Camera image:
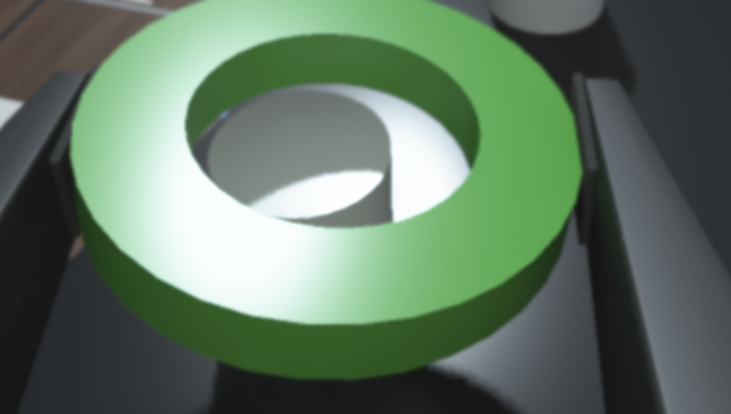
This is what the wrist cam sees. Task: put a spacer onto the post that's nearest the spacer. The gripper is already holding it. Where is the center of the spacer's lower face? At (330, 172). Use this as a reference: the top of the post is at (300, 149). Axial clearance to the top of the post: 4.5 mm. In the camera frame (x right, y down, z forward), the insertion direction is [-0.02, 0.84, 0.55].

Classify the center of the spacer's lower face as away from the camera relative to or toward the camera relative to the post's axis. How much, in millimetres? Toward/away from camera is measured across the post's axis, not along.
Toward, 9.2 mm
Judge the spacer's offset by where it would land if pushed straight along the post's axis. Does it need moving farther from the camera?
Yes.
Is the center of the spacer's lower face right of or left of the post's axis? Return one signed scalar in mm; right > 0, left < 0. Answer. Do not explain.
3.3
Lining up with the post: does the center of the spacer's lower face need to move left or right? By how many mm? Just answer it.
Left, 3.3 mm
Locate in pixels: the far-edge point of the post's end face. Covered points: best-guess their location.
(297, 91)
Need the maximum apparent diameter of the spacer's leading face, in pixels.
490 px
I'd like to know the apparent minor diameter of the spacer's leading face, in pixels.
347 px
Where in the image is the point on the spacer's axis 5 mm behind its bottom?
(333, 139)
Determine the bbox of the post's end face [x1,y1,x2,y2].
[208, 90, 391, 217]
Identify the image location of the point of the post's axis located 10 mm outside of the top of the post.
(295, 85)
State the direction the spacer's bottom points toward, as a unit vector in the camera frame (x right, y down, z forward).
[-0.12, 0.84, 0.52]
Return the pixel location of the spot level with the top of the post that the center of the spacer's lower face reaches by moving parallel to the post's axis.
(332, 201)
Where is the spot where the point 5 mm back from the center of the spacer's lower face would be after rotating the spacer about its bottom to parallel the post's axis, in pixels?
(328, 139)
